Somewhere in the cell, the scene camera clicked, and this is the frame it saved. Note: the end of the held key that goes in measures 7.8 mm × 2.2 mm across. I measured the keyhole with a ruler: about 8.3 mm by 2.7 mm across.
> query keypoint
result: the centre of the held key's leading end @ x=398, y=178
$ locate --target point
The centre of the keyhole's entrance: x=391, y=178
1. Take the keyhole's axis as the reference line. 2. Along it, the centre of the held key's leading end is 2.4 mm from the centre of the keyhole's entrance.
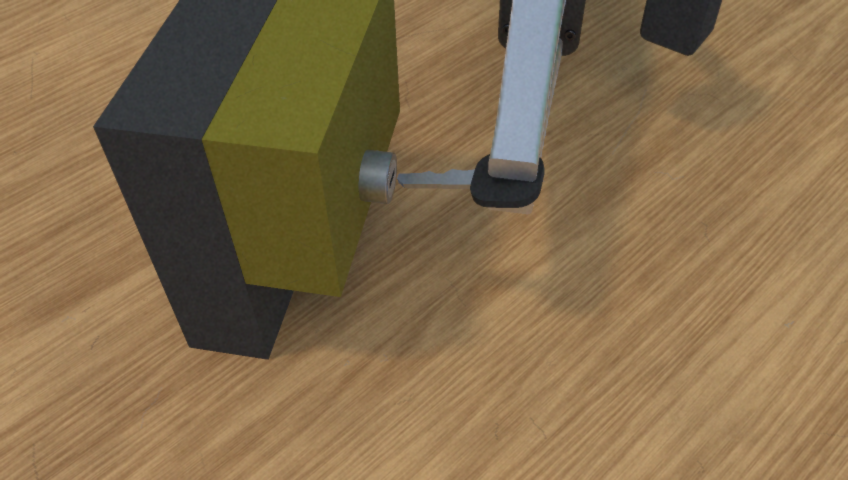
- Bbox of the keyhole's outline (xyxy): [389, 167, 394, 189]
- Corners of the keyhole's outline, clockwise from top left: x=394, y=167, x=394, y=173, x=389, y=189, x=389, y=183
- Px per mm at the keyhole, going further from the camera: 0.5
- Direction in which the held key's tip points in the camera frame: [-0.94, -0.03, 0.33]
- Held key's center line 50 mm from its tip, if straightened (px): x=537, y=195
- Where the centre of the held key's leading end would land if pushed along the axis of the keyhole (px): x=392, y=177
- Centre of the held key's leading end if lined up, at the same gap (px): x=398, y=179

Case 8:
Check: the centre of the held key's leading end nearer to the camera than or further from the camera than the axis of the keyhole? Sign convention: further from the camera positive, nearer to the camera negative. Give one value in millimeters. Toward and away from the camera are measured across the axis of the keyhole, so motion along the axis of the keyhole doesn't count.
0.4

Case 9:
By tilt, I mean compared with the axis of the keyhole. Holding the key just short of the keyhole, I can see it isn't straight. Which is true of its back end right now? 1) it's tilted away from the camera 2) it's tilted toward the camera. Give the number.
2

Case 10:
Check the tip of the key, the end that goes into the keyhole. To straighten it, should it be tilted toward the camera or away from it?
Toward the camera

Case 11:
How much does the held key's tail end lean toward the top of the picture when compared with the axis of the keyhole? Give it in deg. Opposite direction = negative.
6

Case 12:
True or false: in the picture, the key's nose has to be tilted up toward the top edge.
True
